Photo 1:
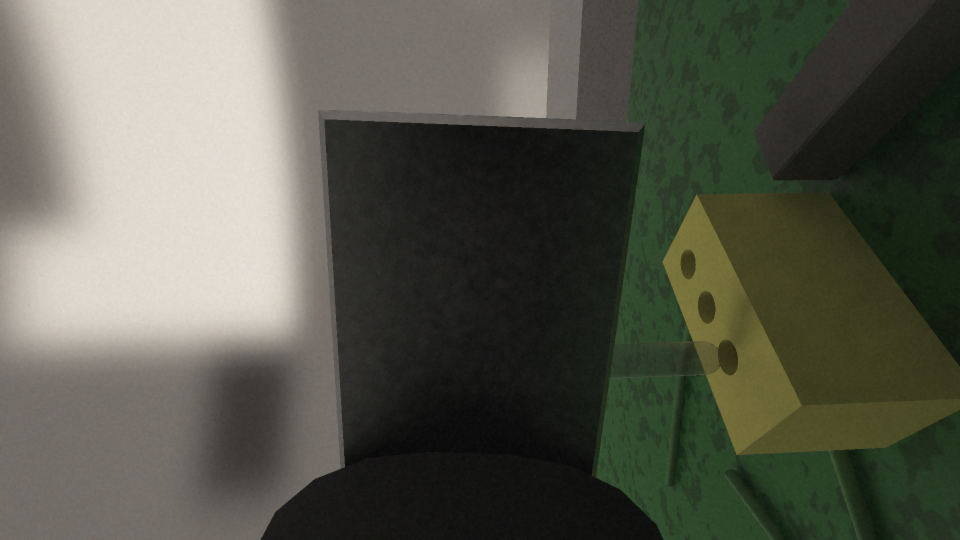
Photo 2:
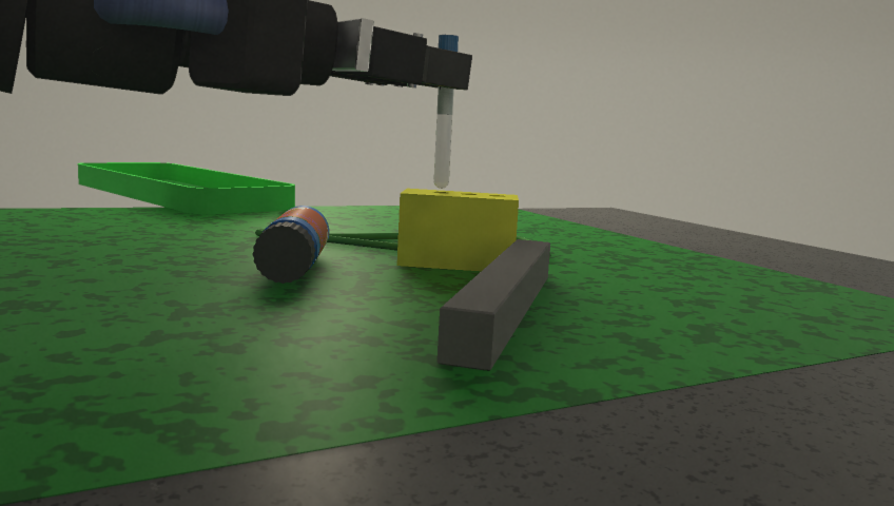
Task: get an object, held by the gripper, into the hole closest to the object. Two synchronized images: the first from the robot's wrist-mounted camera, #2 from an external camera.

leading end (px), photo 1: (719, 357)
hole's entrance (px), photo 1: (727, 357)
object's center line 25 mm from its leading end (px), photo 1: (619, 361)
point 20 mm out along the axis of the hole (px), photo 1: (648, 360)
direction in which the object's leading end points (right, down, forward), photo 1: [1.00, -0.02, 0.07]
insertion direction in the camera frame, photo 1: [1.00, -0.02, 0.06]
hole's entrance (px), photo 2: (440, 192)
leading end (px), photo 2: (441, 188)
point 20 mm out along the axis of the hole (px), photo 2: (442, 154)
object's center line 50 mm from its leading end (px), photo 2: (445, 91)
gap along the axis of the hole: 0.0022 m
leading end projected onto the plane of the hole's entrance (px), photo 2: (440, 192)
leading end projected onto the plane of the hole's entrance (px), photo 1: (727, 357)
